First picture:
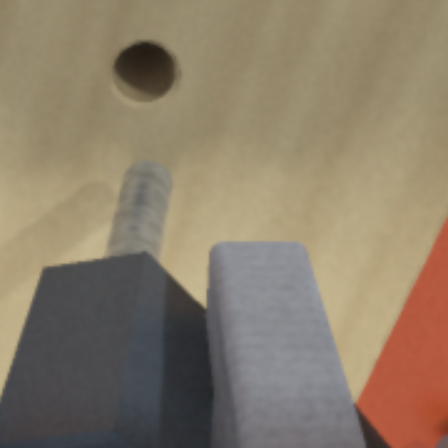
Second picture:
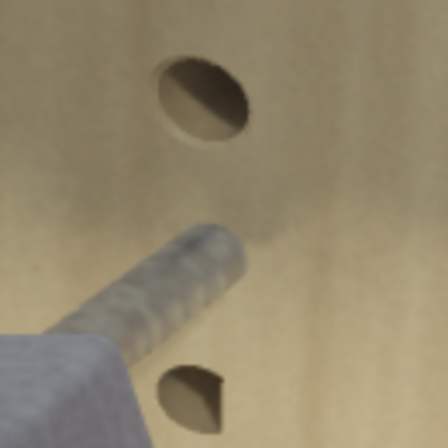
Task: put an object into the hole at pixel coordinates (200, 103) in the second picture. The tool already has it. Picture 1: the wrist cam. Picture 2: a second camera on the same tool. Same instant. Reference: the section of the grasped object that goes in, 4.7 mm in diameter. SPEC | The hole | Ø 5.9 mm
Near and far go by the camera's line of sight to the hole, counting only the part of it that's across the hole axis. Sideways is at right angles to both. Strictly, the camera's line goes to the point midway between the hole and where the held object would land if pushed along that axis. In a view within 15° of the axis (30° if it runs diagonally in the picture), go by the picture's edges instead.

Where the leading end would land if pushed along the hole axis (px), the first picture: (146, 164)
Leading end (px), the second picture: (215, 253)

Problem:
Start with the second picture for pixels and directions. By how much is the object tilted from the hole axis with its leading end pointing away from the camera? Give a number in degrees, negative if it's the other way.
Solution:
-6

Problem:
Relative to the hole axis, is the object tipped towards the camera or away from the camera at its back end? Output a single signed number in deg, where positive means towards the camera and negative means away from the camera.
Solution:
-6
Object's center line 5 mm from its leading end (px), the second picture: (169, 288)
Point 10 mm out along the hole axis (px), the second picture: (121, 165)

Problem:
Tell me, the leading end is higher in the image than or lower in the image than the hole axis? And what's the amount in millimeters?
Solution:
Lower, 7.5 mm

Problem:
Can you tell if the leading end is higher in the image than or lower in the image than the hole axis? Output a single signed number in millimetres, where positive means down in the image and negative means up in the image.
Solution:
7.5
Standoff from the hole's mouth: 3.9 mm
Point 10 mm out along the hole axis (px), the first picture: (148, 119)
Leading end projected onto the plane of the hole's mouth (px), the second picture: (242, 227)
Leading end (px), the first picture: (147, 183)

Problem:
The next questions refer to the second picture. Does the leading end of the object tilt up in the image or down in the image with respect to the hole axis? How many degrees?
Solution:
Down, 4 deg

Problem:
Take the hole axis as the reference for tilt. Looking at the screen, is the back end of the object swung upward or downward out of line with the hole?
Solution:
upward
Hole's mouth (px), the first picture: (144, 74)
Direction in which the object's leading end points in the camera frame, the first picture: [0.13, -0.50, 0.86]
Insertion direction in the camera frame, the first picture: [0.00, -0.50, 0.86]
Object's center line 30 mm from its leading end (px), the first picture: (108, 373)

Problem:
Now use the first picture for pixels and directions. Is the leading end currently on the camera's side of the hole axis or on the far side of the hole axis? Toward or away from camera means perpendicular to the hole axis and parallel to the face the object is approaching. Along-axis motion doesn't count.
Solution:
Far side
